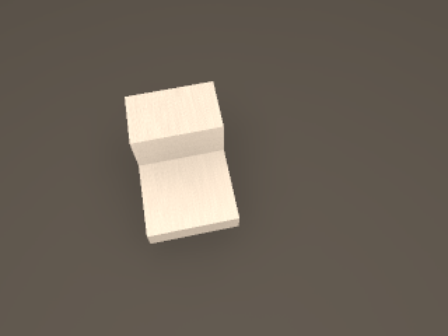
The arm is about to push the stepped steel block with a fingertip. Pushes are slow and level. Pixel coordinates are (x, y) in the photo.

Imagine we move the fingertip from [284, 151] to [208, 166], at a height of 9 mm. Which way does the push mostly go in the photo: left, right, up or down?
left

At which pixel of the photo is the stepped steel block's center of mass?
[180, 150]

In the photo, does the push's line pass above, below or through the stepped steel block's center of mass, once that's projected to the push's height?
Below it

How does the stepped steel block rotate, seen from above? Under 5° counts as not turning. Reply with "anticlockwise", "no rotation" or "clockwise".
clockwise
